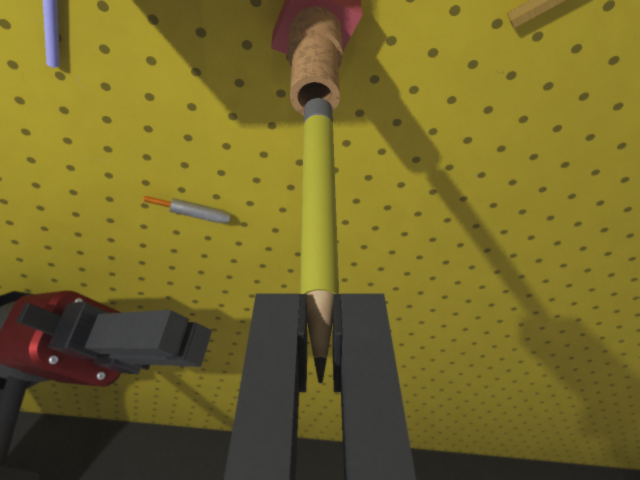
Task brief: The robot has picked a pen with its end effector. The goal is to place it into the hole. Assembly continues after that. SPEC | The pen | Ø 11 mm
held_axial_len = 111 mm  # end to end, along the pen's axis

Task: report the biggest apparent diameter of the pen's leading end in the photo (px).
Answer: 23 px

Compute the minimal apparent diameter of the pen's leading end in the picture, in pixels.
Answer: 19 px

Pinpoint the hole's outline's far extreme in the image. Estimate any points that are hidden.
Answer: [314, 111]

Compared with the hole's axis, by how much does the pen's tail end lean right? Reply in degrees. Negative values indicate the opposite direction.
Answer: 0

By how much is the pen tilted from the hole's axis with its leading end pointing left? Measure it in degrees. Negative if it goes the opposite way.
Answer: 0

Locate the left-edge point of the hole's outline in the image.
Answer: [297, 97]

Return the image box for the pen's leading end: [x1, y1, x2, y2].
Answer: [306, 98, 329, 117]

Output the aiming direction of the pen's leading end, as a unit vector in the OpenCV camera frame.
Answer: [-0.01, -0.78, 0.63]

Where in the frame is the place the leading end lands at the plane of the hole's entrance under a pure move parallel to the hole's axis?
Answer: [318, 97]

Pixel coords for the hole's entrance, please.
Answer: [314, 97]

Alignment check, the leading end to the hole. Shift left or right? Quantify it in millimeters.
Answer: left, 1.4 mm
